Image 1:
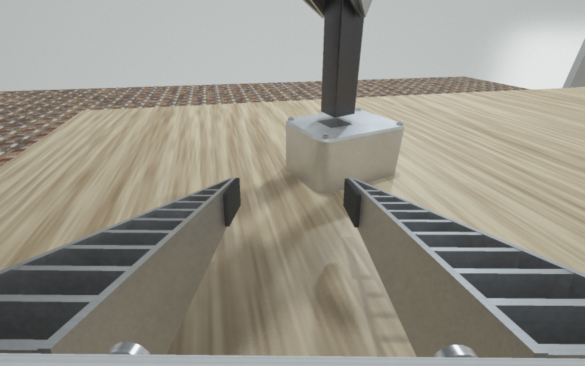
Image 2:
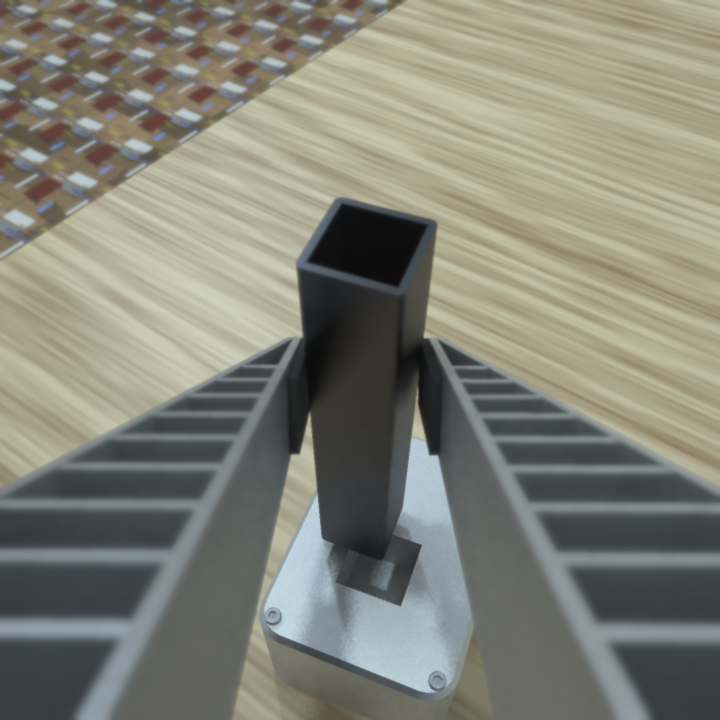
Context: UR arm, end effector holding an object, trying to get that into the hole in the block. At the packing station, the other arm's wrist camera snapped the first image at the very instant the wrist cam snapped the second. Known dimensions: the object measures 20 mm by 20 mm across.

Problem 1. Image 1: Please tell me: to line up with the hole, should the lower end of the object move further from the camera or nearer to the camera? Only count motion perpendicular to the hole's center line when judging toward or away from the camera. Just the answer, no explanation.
nearer
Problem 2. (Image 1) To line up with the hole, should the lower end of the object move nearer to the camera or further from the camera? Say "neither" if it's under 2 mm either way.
nearer
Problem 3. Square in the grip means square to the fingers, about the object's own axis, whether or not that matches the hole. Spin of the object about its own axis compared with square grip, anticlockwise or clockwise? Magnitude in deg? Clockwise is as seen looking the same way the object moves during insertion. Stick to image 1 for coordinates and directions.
20 degrees clockwise
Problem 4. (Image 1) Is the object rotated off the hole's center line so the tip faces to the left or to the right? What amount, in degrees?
1 degree right
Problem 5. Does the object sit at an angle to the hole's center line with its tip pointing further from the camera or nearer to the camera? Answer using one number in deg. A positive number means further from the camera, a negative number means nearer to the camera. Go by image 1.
3
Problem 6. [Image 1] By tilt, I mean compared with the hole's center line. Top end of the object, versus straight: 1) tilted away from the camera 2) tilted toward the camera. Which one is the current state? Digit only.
2
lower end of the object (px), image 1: (337,112)
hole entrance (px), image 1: (334,122)
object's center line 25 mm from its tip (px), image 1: (339,79)
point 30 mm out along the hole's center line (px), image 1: (337,82)
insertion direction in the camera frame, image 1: [-0.01, 0.87, 0.49]
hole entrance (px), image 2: (379,563)
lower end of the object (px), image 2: (362,520)
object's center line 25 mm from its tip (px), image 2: (363,481)
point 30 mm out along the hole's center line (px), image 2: (382,514)
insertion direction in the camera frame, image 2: [0.00, 0.65, 0.76]
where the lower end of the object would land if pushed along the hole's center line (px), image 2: (362,528)
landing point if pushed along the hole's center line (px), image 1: (336,118)
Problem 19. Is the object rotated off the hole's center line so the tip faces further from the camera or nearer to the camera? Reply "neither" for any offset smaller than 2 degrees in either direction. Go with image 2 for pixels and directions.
further
